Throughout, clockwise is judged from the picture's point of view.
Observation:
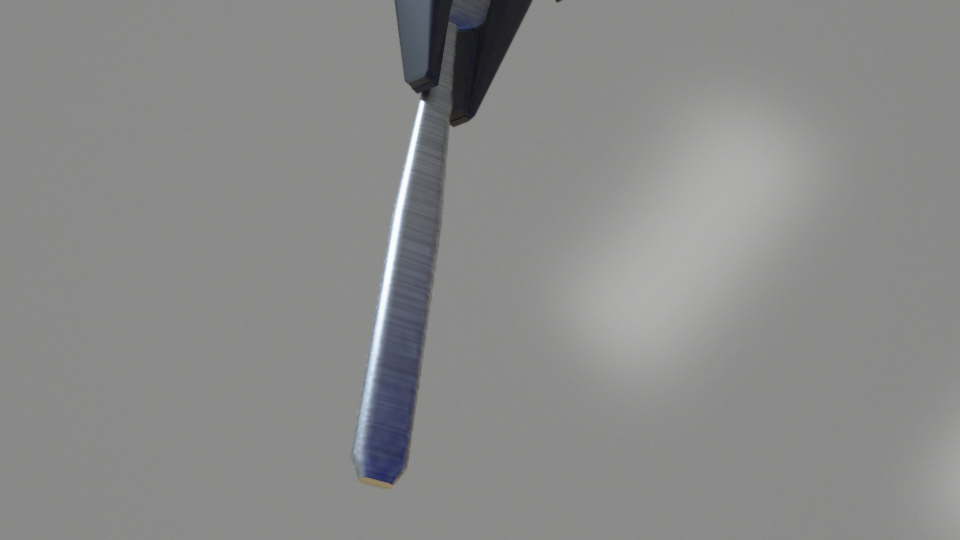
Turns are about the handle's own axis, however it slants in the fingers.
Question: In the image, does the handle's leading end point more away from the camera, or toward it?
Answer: toward
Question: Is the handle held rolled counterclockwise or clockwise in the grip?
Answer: counterclockwise
